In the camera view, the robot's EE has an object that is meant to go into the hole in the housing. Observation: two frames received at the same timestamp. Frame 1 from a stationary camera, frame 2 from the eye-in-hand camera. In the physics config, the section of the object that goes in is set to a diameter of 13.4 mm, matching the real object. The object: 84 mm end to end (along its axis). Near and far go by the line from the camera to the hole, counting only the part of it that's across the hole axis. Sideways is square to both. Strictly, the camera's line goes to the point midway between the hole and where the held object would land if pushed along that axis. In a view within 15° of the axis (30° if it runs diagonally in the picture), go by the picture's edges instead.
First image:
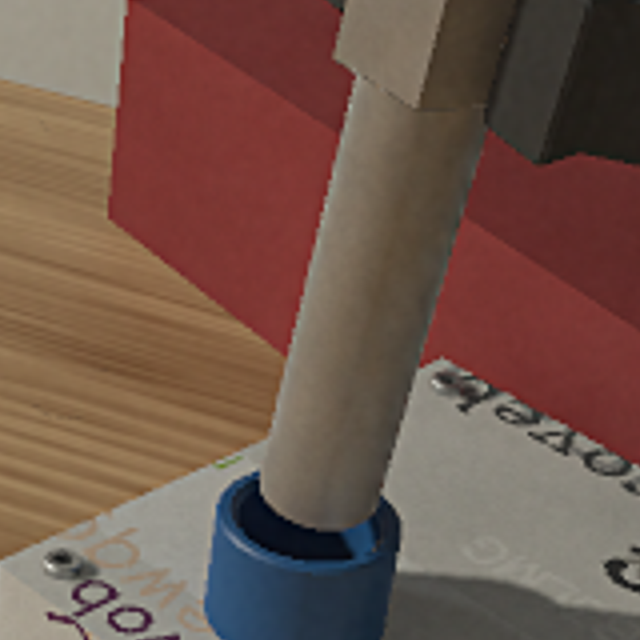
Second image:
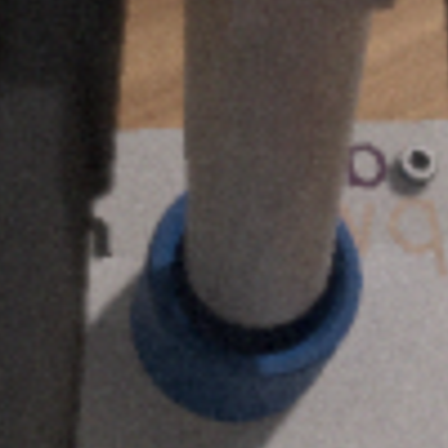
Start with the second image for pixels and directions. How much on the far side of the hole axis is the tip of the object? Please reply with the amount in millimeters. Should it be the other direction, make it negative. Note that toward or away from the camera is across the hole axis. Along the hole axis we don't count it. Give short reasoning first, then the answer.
The second image: tip at (257, 263), hole at (256, 269)
The first image: tip at (315, 499), hole at (309, 515)
Let g be the gap along the axis, d the offset away from the second image's camera, and s the offset to the right in the second image
s ≈ -0.1 mm
In the second image it looks 0.5 mm out along the axis: 0.39 g + 0.92 d = 0.5
In the first image it looks 1.8 mm out along the axis: 0.83 g - 0.2 d + 0.52 s = 1.8
Solving: g = 2.1 mm, d = -0.4 mm
Answer: -0.4

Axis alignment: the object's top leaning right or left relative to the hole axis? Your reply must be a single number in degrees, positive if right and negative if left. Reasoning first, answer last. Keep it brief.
Tip at (257, 263)
30 mm back along its center line: (270, 107)
If it were straight, that would be at (325, 123)
The difference has a component of 56.9 px left
At about 12.86 px/mm, that's 56.9 / 12.86 = 4.4 mm
Its top leans asin(4.4 / 30) = 8° that way, so its tip points right
Answer: -8
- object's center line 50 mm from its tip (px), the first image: (418, 117)
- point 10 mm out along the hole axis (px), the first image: (321, 440)
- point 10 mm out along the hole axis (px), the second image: (276, 228)
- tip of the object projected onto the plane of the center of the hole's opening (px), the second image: (253, 272)
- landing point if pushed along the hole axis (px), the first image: (313, 516)
